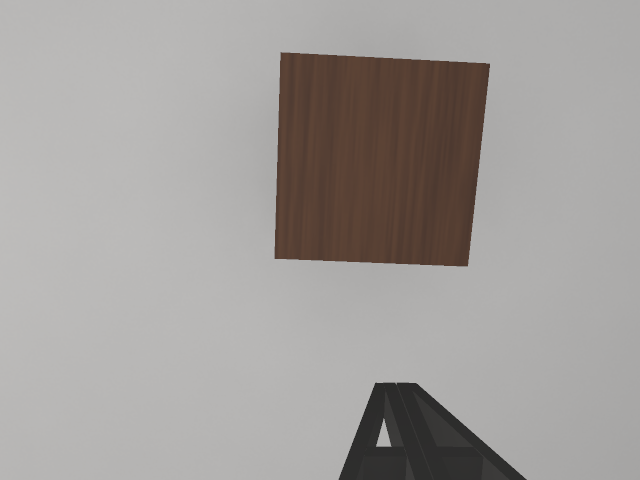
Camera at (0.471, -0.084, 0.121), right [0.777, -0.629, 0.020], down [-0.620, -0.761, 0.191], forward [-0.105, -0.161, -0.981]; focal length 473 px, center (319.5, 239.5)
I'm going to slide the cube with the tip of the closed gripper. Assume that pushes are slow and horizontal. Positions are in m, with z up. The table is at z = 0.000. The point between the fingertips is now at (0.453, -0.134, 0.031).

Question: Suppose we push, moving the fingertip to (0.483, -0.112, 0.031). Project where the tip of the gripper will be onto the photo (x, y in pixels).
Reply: (451, 221)

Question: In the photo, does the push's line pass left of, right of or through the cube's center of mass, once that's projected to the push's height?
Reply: Right of it

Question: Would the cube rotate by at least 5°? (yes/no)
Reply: yes
